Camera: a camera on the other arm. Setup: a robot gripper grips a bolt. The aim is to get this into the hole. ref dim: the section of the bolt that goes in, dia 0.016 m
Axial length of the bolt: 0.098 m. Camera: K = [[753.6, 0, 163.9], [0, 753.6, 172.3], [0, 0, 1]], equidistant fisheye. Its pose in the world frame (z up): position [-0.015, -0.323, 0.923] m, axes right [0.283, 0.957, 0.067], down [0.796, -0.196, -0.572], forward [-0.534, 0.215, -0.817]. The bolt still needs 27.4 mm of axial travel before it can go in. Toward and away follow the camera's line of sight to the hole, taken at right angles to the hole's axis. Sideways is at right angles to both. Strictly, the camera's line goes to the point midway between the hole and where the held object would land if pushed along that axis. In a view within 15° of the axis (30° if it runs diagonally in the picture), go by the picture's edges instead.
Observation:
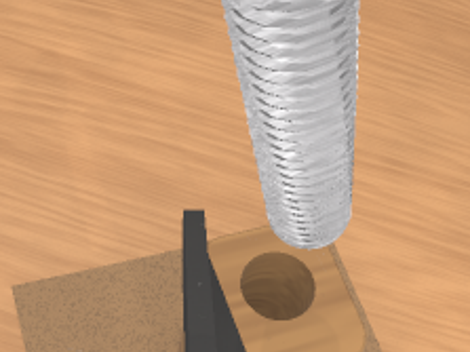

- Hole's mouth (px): (278, 285)
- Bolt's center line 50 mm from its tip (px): (296, 52)
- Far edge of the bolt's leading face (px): (321, 178)
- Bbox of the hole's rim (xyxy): [240, 252, 315, 320]
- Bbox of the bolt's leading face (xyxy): [270, 176, 347, 247]
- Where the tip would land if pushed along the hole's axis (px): (280, 278)
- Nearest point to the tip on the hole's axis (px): (307, 218)
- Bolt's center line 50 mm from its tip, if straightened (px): (388, 12)
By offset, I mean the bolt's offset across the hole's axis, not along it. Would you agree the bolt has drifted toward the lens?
No
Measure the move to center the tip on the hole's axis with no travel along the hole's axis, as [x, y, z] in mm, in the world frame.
[1.4, -1.0, 0.0]
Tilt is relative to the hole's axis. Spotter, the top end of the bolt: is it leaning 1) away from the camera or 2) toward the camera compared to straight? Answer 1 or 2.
2
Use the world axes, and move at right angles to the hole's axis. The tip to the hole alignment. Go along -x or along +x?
+x
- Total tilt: 17.3°
